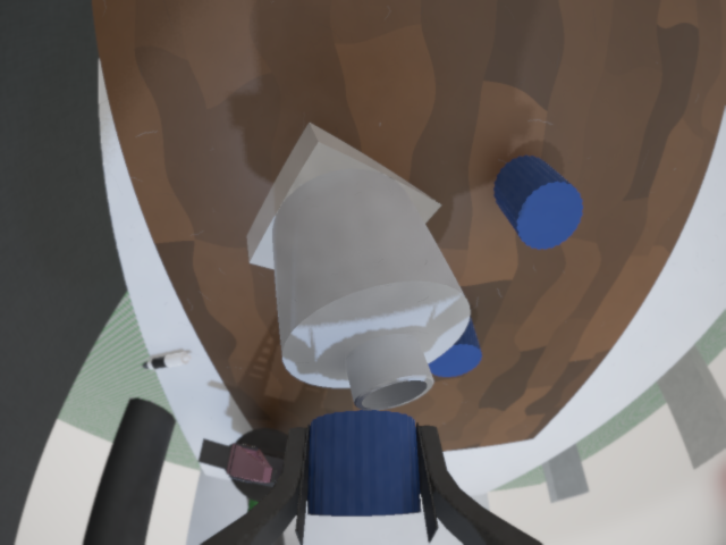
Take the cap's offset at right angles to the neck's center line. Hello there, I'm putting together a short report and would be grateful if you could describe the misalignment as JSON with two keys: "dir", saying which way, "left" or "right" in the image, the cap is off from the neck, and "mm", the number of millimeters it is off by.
{"dir": "left", "mm": 12.0}
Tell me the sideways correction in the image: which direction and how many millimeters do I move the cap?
Right, 12.0 mm
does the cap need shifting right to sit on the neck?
yes
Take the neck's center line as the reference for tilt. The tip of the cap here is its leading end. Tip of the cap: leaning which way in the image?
Right
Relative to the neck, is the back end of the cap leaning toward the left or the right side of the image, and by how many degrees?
Toward the left side, 12 degrees
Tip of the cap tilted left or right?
Right
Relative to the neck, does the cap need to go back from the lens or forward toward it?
Forward toward the lens, 3.3 mm.
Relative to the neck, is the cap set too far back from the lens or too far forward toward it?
Too far back from the lens, 3.3 mm.
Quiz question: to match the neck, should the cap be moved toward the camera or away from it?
Toward it
